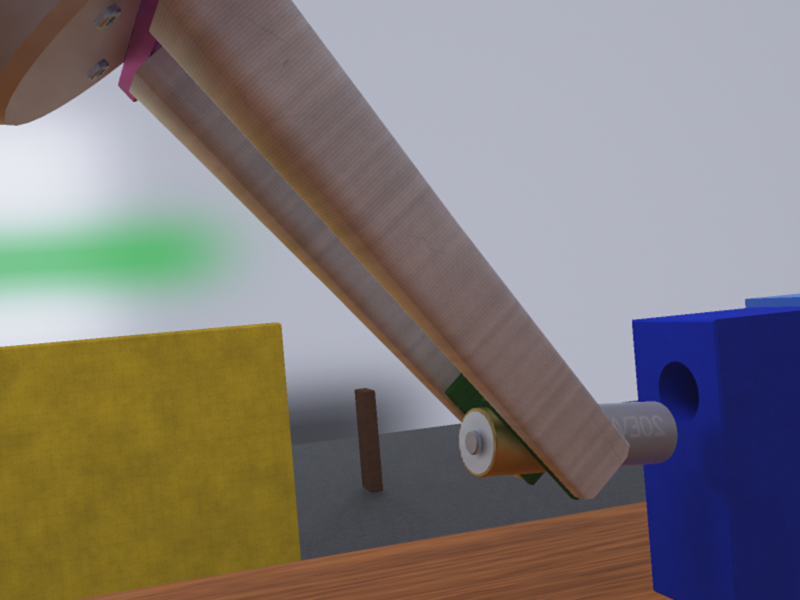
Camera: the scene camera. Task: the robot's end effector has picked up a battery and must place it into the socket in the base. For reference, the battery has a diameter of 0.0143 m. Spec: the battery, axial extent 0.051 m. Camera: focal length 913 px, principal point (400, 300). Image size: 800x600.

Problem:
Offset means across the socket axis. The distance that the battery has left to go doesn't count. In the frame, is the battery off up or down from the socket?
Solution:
down

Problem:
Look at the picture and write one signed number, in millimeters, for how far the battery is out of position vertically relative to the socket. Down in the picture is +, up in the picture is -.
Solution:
+8.4 mm

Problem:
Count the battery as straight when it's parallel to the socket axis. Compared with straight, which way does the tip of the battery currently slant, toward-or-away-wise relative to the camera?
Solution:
Away from the camera

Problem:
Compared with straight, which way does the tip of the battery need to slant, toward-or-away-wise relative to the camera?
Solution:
Toward the camera

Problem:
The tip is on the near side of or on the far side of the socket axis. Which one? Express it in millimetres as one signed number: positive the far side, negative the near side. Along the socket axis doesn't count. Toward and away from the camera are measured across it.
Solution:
-3.2

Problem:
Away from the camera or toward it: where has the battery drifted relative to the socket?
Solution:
Toward it

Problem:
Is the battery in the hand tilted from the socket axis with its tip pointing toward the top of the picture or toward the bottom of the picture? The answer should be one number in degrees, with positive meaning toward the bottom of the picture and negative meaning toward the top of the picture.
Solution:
4
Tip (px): (655, 432)
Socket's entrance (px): (678, 392)
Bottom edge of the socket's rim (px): (684, 423)
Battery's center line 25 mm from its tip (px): (571, 437)
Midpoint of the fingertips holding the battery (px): (573, 466)
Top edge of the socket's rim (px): (672, 361)
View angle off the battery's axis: 46°
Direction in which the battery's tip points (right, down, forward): [0.88, 0.03, 0.48]
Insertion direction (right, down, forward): [0.93, -0.08, 0.36]
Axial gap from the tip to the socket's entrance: 10.7 mm
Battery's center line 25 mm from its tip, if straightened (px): (562, 446)
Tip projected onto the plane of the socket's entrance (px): (693, 426)
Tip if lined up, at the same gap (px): (641, 397)
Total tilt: 10°
